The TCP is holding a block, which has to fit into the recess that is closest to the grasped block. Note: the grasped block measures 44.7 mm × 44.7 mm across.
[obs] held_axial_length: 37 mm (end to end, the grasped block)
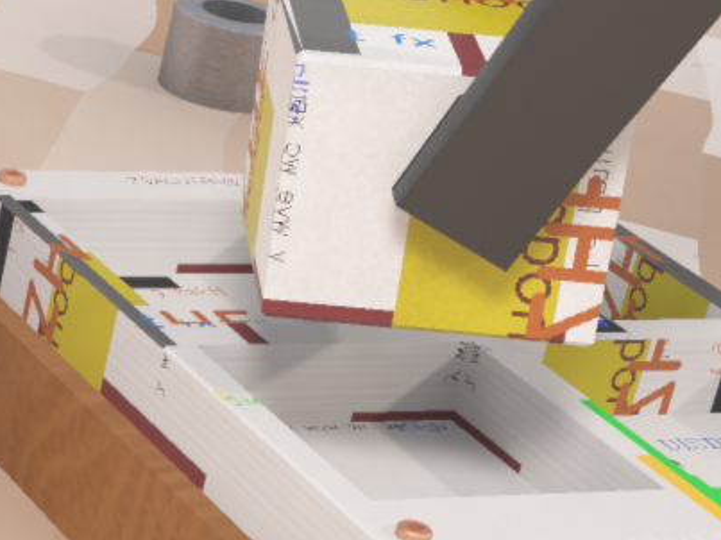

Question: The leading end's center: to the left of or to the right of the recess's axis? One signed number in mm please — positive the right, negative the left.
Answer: -7.4

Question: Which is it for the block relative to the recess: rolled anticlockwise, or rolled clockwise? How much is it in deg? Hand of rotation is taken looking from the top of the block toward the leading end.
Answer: clockwise, 26 degrees

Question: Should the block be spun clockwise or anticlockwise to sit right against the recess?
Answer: anticlockwise

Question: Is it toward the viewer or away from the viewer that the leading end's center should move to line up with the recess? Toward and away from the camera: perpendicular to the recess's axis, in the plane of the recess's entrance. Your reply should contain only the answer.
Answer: toward

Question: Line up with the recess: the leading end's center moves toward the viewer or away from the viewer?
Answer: toward

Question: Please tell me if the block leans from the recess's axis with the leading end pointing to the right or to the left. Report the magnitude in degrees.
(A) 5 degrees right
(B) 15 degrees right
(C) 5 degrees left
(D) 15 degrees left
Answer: A

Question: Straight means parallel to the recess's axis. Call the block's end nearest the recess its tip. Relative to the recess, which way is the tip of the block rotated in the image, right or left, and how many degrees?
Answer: Right, 5 degrees

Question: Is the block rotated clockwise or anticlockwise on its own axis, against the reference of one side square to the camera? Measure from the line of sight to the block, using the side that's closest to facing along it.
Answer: anticlockwise
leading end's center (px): [407, 275]
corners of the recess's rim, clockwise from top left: [195, 345], [472, 341], [666, 489], [370, 500]
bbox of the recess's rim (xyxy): [195, 341, 666, 500]
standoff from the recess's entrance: 16.1 mm
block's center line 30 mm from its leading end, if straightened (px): [459, 75]
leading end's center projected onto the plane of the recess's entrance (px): [380, 377]
